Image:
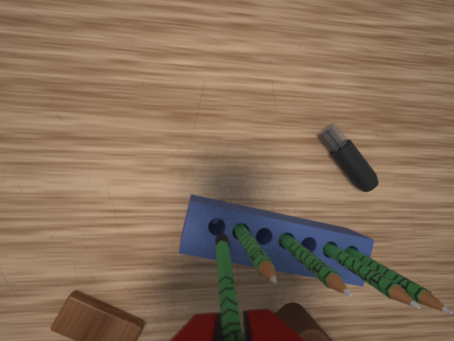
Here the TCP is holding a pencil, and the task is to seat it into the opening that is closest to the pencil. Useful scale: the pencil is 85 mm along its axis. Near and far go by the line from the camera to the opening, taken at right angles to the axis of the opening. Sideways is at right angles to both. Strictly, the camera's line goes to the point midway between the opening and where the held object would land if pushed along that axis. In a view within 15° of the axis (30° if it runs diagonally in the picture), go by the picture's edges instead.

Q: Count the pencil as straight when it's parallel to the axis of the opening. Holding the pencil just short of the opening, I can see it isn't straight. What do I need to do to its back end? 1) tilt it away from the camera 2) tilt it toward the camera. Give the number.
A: 2
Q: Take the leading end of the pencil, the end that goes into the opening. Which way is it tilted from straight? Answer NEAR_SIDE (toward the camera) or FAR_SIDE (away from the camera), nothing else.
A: NEAR_SIDE
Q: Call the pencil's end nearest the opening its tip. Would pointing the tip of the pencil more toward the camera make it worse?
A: Yes
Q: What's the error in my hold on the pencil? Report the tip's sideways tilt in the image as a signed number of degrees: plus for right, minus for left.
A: 7°
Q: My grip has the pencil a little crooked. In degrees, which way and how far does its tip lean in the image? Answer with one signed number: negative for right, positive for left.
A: -7°
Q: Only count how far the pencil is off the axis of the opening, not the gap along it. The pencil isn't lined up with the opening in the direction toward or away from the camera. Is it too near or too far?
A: Too far
